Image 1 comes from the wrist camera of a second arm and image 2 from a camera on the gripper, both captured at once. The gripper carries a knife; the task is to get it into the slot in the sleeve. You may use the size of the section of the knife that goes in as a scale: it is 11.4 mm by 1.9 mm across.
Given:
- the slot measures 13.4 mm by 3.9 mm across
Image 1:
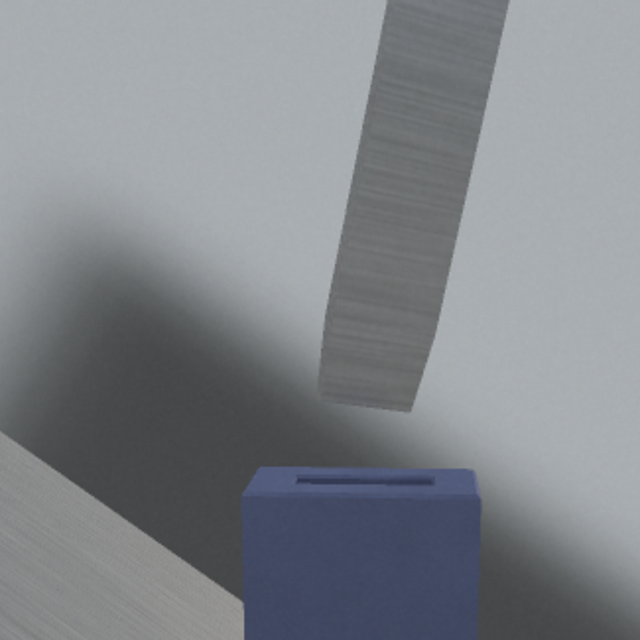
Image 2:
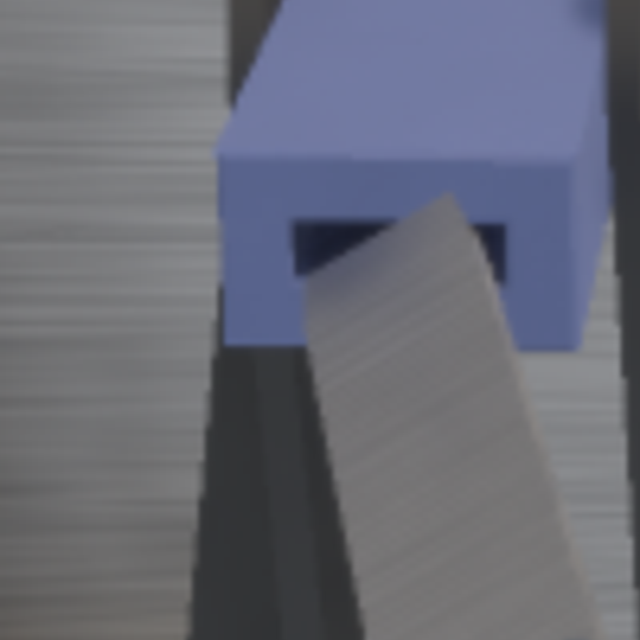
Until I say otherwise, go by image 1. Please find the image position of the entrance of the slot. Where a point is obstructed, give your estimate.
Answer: [363, 479]
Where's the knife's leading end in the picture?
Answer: [364, 405]
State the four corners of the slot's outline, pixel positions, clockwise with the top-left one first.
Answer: [297, 475], [431, 476], [432, 484], [294, 483]
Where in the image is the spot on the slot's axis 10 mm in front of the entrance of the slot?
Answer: [364, 377]
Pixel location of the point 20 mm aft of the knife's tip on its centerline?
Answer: [407, 200]
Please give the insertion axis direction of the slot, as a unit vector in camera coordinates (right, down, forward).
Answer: [0.00, 0.96, 0.28]
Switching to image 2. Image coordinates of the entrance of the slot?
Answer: [398, 253]
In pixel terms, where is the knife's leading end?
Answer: [382, 240]
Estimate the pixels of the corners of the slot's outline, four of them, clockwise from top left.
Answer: [290, 220], [504, 225], [505, 285], [293, 280]
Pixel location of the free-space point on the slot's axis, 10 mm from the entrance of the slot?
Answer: [379, 310]
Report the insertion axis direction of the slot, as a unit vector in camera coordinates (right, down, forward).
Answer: [0.04, -0.47, 0.88]
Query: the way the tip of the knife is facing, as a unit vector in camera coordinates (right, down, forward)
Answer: [-0.16, -0.46, 0.87]
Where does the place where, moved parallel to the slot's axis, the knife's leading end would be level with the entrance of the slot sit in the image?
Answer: [394, 203]
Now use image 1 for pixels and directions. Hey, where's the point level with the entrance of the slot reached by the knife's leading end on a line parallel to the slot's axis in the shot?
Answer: [363, 473]
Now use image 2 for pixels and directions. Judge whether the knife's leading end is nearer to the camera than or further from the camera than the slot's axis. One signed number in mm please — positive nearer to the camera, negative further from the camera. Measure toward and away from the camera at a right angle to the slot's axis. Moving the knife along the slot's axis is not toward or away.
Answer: 3
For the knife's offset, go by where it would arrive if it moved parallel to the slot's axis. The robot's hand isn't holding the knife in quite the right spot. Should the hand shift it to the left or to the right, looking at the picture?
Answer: It should shift it to the right.
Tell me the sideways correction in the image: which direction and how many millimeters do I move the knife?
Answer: Right, 1 mm
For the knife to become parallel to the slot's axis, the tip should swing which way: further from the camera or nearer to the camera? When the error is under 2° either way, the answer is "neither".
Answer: nearer
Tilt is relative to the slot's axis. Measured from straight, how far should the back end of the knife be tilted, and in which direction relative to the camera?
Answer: 4.3°, away from the camera
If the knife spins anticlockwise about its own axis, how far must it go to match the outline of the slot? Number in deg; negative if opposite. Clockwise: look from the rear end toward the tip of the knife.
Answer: -29.4
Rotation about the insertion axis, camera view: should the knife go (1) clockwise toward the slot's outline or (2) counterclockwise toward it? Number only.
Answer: 1
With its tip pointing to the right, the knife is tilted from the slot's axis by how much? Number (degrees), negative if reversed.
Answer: -10.7
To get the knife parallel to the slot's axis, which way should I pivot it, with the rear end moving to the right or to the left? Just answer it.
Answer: left
